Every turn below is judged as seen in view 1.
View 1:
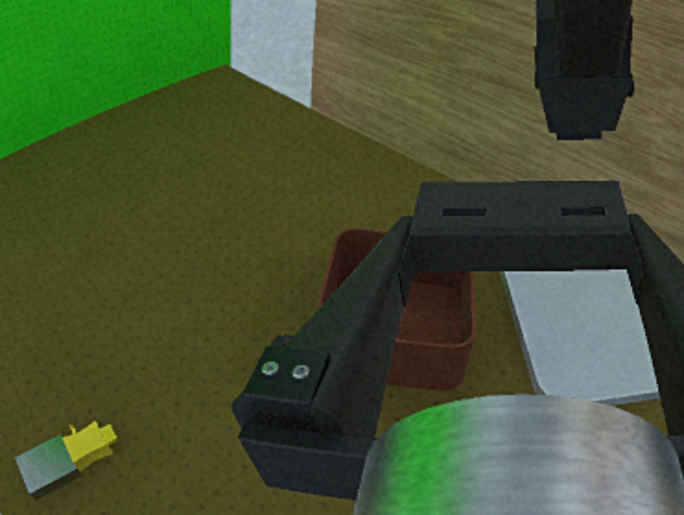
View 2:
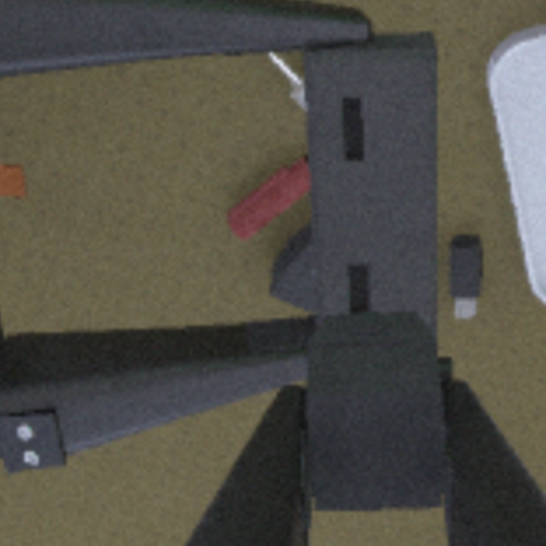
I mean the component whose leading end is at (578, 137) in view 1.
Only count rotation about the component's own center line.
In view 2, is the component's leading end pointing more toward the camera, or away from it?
Away

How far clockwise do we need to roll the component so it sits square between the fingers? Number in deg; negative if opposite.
0

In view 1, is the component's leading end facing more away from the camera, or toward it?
Away
